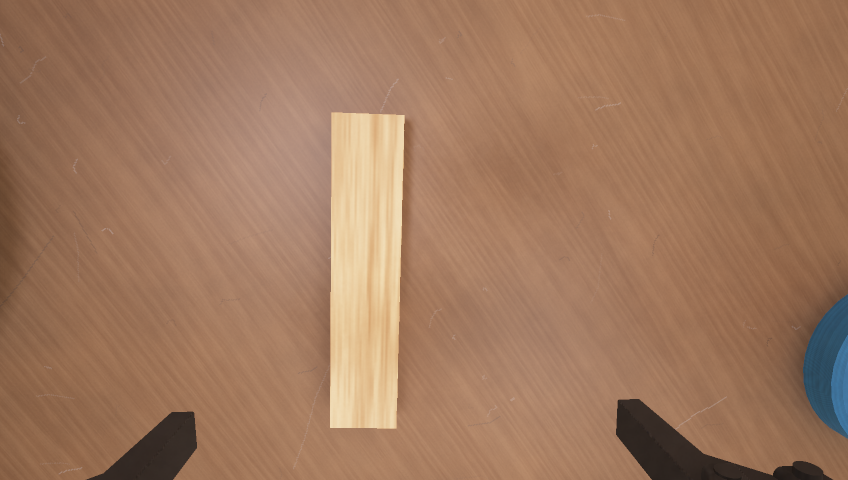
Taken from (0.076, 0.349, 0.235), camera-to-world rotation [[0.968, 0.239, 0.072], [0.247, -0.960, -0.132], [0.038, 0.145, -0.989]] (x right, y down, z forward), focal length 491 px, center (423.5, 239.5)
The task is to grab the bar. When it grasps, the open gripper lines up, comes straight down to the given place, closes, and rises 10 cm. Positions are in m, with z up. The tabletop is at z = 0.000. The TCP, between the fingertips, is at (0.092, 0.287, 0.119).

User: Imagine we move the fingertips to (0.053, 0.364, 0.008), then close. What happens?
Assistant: It's held firmly, and lifts cleanly.

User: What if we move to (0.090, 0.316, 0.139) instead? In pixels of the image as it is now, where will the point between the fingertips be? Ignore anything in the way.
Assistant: (432, 341)

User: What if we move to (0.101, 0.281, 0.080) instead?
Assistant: (428, 384)
